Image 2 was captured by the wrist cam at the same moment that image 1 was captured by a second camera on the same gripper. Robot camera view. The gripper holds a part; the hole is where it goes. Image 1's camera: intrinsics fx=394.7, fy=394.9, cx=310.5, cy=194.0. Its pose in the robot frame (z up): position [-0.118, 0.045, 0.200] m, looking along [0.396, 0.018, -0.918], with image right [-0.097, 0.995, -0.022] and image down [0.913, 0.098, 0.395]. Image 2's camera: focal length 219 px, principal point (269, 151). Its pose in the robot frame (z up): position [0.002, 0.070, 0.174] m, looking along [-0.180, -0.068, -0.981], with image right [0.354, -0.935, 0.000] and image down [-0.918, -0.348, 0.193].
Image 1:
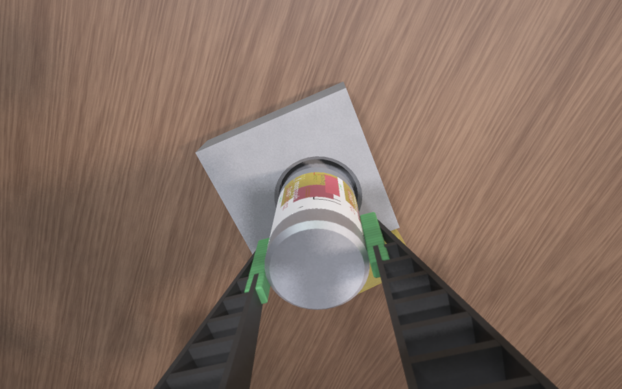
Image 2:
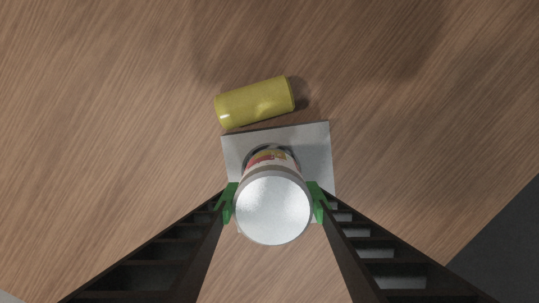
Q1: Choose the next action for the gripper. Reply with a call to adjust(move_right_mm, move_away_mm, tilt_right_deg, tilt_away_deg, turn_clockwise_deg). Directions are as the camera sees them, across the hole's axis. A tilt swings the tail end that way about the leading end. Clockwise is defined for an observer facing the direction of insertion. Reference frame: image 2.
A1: adjust(-0.6, 0.2, 0, 0, 0)
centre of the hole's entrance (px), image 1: (318, 198)
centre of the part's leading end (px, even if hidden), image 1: (317, 202)
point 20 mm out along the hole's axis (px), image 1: (317, 216)
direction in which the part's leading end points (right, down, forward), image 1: [0.02, -0.39, 0.92]
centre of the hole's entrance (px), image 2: (271, 172)
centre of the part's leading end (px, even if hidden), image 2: (272, 173)
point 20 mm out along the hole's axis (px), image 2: (271, 181)
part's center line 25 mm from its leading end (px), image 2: (272, 185)
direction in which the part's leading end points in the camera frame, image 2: [0.01, -0.19, 0.98]
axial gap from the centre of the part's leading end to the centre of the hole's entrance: 4 mm
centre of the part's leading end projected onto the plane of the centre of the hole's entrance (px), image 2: (272, 171)
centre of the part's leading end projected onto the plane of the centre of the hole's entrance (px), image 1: (317, 199)
